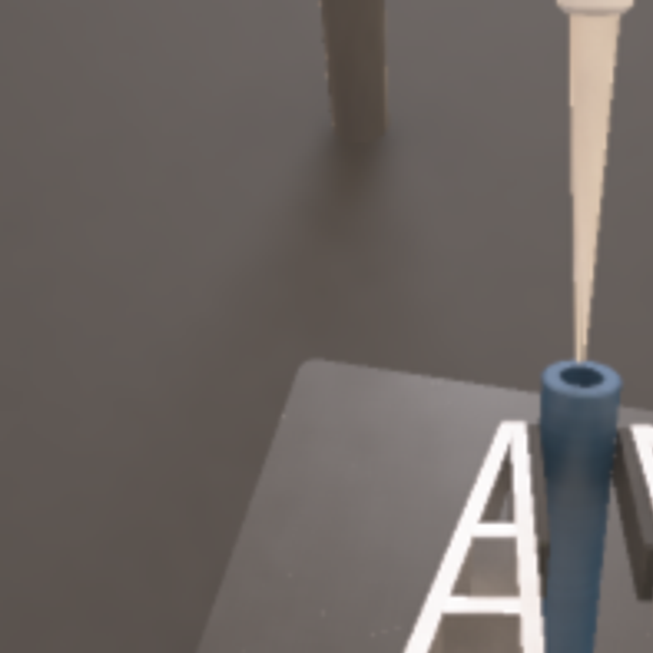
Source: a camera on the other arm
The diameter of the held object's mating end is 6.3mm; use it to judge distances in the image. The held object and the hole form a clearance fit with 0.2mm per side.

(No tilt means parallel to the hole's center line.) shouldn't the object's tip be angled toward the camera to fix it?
yes

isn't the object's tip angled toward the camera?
no
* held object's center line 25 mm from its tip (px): (586, 199)
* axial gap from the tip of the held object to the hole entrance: 2 mm
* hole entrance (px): (581, 376)
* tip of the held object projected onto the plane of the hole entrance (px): (579, 372)
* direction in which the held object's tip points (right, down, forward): [0.00, 0.91, 0.42]
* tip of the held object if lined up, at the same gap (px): (582, 364)
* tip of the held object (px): (580, 360)

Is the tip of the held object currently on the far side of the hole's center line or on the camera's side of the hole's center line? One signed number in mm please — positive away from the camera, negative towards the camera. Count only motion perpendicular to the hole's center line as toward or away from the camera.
+1
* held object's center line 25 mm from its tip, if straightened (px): (593, 197)
